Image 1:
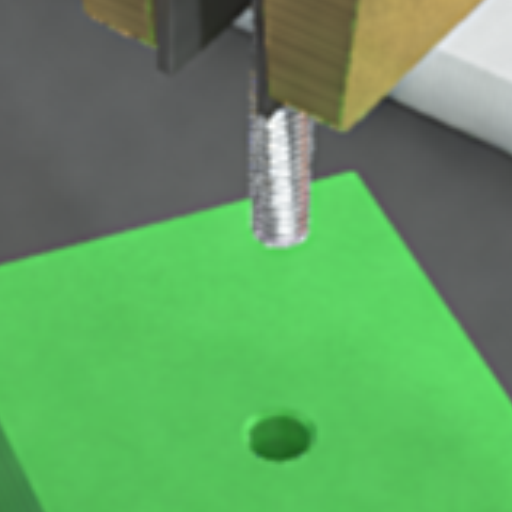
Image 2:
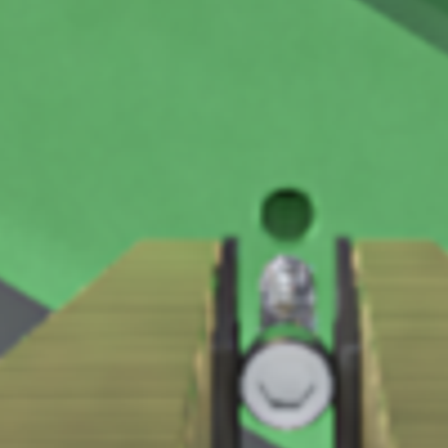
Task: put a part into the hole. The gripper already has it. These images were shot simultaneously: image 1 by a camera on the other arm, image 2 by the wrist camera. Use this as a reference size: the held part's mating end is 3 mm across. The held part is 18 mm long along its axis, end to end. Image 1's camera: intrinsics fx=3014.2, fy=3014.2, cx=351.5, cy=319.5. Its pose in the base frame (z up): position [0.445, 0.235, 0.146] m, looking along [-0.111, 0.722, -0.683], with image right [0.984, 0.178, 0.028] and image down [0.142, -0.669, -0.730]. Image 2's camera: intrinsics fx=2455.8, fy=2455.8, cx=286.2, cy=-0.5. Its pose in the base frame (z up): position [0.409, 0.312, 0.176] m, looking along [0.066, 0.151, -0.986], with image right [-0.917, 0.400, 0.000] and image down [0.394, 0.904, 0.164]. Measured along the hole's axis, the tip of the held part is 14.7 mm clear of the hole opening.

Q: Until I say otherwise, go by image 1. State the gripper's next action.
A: It's lined up and straight, so guide it straight in.
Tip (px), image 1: (280, 229)
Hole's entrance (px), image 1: (279, 434)
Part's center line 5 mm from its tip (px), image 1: (281, 152)
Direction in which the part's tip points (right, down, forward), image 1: [-0.03, 0.73, 0.69]
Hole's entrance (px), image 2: (287, 216)
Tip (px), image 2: (287, 279)
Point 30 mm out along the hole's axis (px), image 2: (287, 371)
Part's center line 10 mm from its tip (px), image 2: (287, 334)
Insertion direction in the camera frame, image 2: [0.00, -0.16, 0.99]
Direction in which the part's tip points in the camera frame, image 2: [0.00, -0.16, 0.99]
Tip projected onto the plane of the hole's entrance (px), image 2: (287, 212)
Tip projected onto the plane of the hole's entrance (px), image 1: (276, 437)
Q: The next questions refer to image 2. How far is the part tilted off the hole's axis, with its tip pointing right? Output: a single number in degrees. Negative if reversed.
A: 0
